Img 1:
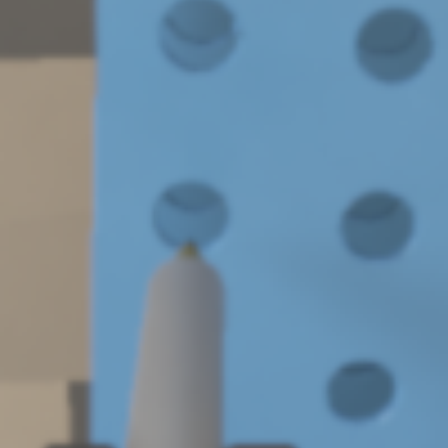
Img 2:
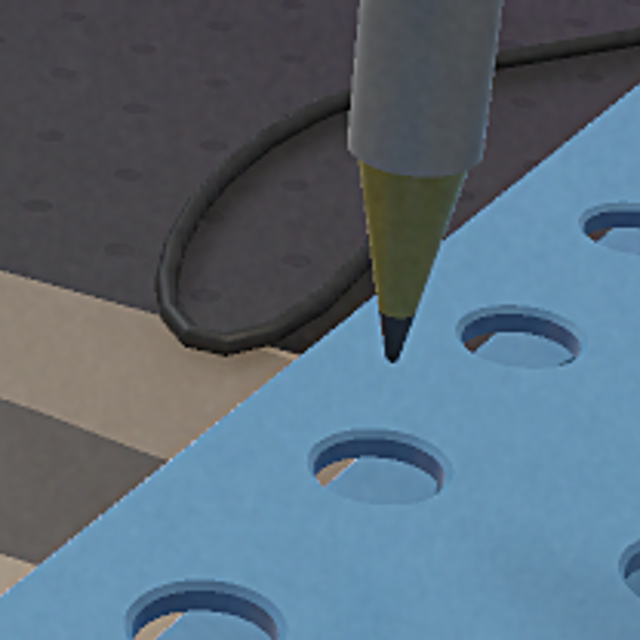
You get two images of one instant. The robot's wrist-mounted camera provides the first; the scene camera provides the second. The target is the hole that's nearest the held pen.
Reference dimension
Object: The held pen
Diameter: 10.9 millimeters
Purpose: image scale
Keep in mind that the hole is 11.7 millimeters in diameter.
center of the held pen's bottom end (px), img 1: [190, 242]
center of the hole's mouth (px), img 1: [192, 218]
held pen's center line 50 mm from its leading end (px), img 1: [178, 395]
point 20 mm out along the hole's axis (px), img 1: [188, 266]
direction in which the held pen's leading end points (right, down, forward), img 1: [0.00, -0.47, 0.88]
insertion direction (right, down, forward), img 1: [0.00, -0.47, 0.89]
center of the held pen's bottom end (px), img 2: [392, 359]
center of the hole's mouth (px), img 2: [380, 466]
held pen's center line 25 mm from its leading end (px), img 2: [422, 76]
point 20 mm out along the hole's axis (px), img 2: [402, 257]
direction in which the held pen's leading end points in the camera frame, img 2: [-0.07, 0.79, 0.61]
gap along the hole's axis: 11 mm
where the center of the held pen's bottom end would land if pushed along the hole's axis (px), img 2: [380, 466]
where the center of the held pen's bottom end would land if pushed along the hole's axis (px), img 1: [192, 218]
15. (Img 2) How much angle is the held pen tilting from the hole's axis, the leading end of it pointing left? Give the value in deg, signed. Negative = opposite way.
0
